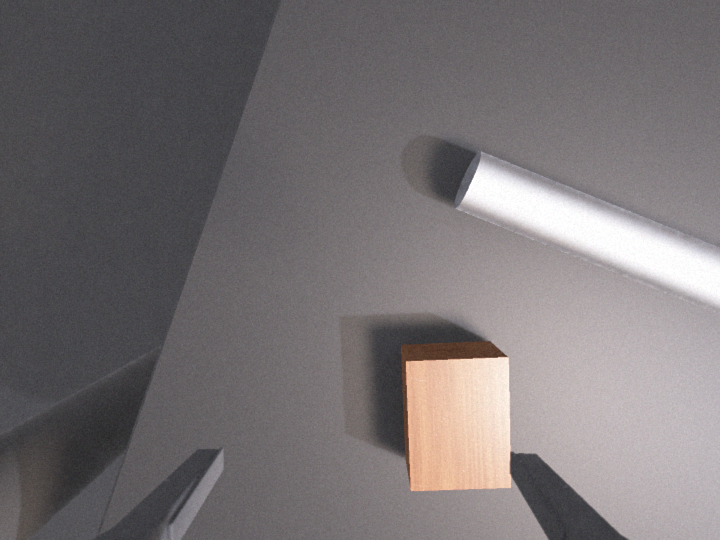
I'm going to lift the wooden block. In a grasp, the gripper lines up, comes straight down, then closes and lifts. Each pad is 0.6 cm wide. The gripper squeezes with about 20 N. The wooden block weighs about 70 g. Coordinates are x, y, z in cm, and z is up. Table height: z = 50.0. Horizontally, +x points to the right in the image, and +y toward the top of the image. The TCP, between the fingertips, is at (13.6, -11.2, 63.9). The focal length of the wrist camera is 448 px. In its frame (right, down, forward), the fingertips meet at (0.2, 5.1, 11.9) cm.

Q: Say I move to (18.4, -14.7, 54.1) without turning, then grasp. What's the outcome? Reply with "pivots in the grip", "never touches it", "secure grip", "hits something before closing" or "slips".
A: never touches it

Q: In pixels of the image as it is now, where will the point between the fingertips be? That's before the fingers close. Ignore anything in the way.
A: (464, 426)
